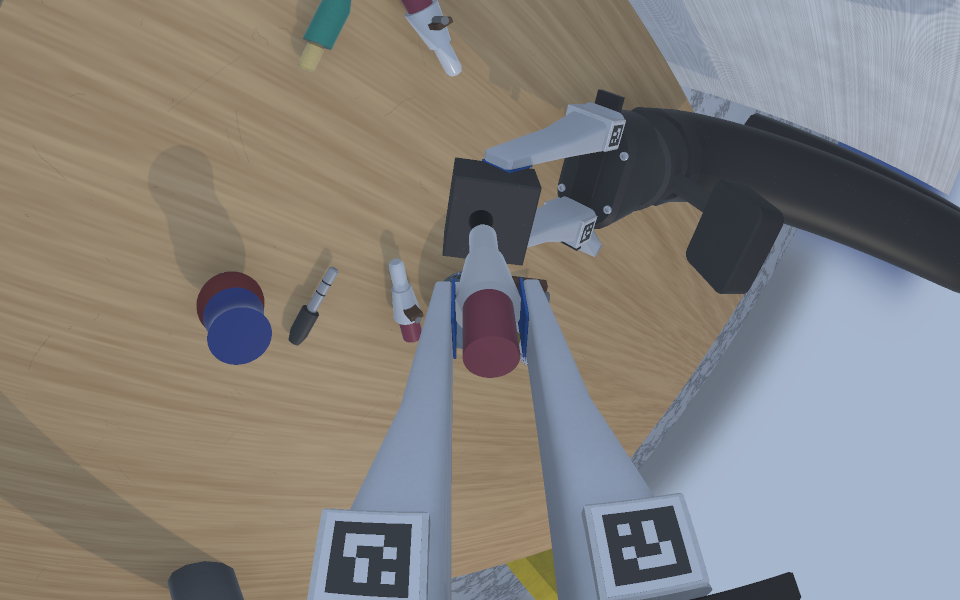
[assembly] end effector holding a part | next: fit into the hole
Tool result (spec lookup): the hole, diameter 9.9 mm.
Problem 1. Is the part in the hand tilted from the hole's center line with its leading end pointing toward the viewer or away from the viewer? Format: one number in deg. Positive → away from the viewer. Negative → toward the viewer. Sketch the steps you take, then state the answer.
Leading end at x=482, y=233
50 mm back along its center line: x=489, y=324
If it were straight, that would be at x=489, y=324
The difference has a component of 0.0 px away from the viewer
At about 2.93 px/mm, that's 0.0 / 2.93 = 0.0 mm
Its rear end leans asin(0.0 / 50) = 0° that way
Answer: 0
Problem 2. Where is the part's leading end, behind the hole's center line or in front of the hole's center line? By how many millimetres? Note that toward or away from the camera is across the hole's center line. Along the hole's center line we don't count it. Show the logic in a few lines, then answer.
Leading end at x=482, y=233, hole at x=480, y=221
Gap along the axis ≈ 20.0 mm
Pushed straight in, it lands at x=480, y=208
Its miss has a component of 12.2 px toward the viewer
Scale that way ≈ 2.28 px/mm
Offset = 12.2 / 2.28 = 5.4 mm
Answer: In front, 5.4 mm
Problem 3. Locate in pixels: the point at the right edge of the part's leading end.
x=492, y=232
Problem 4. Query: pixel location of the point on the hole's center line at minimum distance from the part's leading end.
x=482, y=246
